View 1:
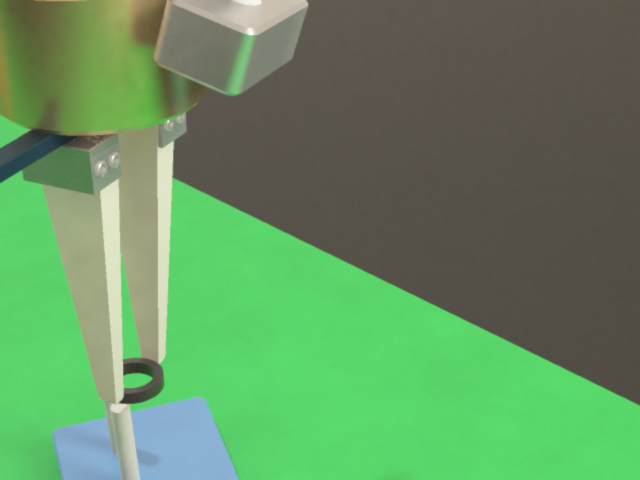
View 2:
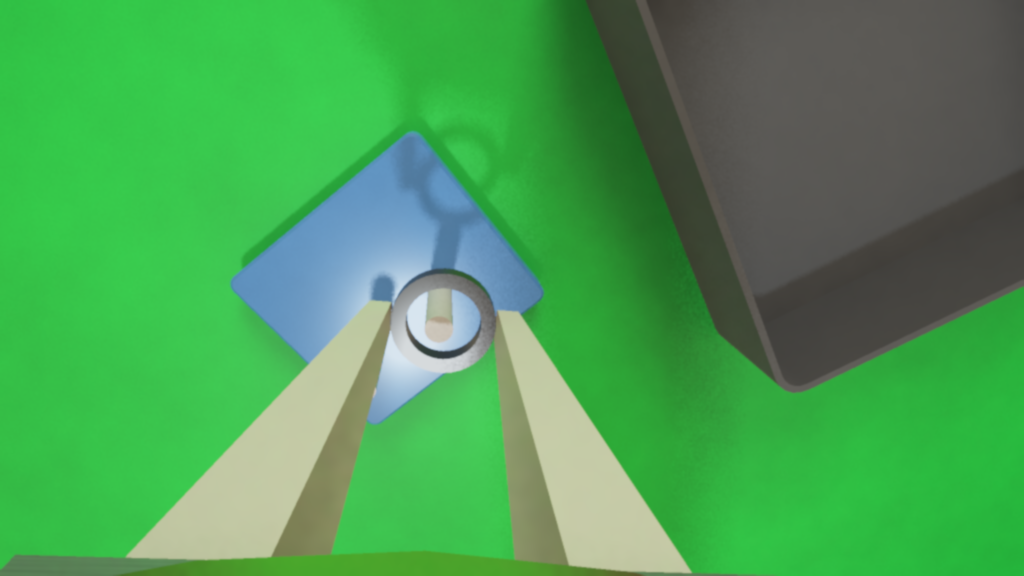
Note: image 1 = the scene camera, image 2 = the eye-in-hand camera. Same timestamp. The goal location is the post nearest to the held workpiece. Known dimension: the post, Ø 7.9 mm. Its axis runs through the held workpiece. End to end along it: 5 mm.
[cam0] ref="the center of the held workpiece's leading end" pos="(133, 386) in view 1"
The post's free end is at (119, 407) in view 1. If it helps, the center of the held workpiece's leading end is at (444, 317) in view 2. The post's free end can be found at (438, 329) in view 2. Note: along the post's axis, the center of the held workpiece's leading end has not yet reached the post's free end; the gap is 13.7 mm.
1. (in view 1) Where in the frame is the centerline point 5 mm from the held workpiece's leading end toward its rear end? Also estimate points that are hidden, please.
(131, 375)
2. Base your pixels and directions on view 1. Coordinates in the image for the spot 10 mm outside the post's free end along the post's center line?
(117, 387)
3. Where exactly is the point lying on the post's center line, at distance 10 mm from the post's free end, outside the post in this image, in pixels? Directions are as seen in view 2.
(438, 343)
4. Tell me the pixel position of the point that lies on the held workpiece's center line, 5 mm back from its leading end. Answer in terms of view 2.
(443, 323)
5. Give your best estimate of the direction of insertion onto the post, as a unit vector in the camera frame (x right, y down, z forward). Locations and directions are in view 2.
[-0.11, -0.30, 0.95]
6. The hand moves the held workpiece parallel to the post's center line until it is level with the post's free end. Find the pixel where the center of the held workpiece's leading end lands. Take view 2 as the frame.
(444, 299)
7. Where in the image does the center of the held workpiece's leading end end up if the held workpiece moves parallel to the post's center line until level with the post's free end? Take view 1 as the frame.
(136, 413)
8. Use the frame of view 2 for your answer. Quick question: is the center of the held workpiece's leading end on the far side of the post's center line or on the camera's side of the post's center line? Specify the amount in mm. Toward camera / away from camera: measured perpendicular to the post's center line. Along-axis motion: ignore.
camera's side, 9 mm
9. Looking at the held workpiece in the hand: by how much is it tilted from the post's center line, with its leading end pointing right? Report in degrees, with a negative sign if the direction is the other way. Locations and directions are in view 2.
2
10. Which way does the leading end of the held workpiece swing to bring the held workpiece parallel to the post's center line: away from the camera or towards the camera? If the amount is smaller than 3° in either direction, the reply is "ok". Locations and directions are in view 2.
ok
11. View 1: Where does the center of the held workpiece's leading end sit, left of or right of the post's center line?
right
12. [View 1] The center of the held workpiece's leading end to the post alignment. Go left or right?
left
